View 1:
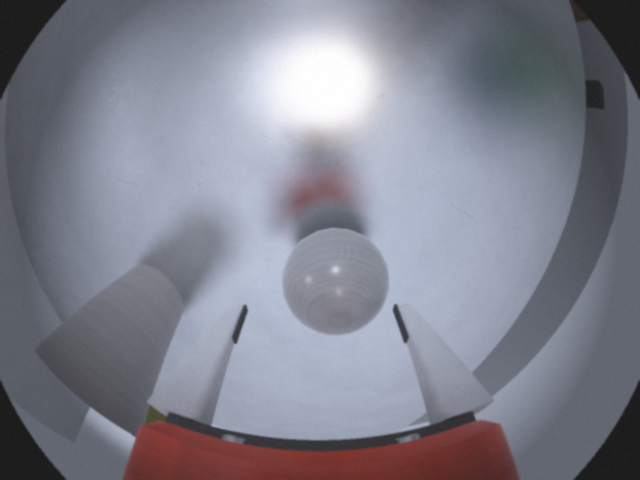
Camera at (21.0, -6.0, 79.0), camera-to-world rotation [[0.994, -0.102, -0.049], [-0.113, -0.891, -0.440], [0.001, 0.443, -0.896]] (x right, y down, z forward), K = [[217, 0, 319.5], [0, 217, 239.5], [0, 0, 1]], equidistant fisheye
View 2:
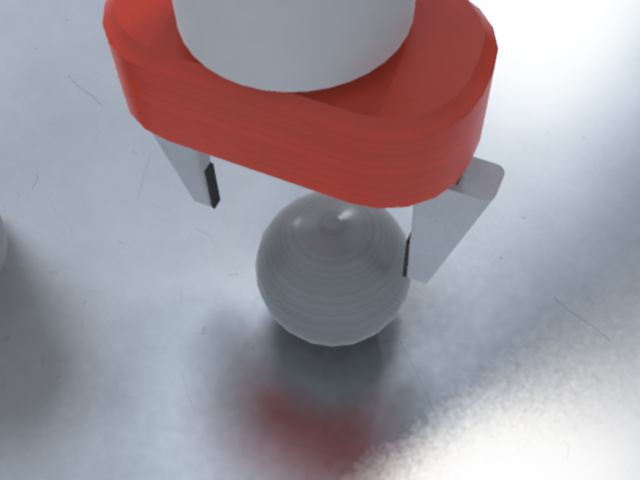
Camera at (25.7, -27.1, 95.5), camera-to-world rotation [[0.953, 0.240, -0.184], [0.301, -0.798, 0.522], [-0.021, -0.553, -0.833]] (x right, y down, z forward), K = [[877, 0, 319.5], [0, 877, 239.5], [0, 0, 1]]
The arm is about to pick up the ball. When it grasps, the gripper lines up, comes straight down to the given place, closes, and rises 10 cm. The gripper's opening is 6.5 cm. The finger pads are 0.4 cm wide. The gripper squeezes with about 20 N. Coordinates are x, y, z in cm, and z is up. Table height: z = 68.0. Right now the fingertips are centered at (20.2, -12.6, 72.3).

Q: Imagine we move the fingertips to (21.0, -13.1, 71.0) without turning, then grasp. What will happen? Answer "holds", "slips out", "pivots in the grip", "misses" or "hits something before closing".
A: holds

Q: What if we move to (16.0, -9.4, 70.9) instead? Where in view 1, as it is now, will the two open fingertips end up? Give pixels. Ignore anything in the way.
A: (165, 240) and (288, 239)

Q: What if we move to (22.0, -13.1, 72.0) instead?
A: (288, 309) and (424, 304)
